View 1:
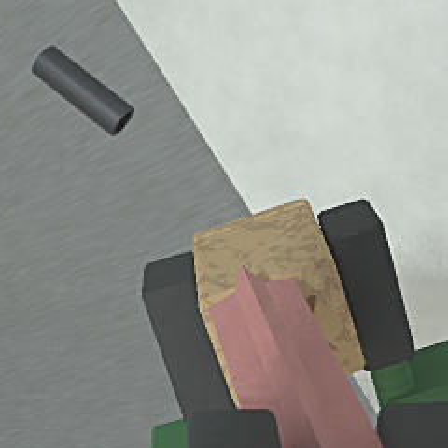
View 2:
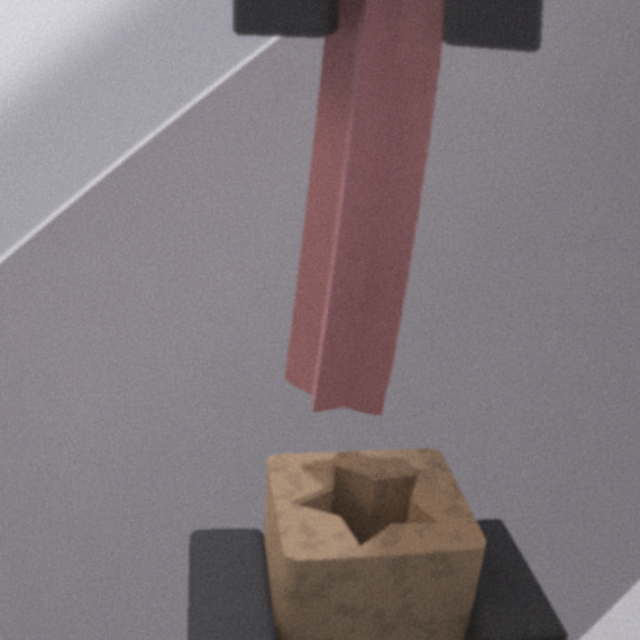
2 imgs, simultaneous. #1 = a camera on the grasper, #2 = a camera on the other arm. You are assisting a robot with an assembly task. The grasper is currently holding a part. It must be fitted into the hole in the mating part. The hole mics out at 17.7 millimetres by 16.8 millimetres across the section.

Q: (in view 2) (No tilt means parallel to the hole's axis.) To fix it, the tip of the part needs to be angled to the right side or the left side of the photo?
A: It needs to be angled to the right side.

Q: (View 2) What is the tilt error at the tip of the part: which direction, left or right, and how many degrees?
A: Left, 5°

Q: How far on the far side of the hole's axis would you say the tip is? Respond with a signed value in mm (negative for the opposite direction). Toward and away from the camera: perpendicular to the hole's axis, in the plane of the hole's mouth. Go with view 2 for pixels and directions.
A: 10.8

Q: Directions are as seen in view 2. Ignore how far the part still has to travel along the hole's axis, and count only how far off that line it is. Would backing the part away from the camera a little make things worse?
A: Yes

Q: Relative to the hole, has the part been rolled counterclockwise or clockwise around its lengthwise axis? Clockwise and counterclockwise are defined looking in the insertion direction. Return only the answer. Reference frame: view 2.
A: Clockwise

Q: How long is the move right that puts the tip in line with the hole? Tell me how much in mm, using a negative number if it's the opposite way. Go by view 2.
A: 5.1

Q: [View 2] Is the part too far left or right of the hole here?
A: left
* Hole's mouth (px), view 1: (283, 335)
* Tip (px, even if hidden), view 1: (254, 303)
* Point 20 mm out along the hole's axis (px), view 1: (299, 395)
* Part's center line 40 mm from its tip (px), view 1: (310, 436)
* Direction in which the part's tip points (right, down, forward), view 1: [-0.07, -0.28, 0.96]
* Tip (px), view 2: (339, 395)
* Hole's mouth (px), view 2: (370, 498)
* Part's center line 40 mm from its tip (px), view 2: (384, 82)
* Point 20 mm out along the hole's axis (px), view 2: (385, 349)
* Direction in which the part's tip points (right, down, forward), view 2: [-0.07, 0.92, 0.38]
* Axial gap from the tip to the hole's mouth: 8.3 mm
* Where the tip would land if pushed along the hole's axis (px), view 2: (335, 450)
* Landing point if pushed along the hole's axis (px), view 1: (249, 281)

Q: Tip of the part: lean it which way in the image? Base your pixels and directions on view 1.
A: Right
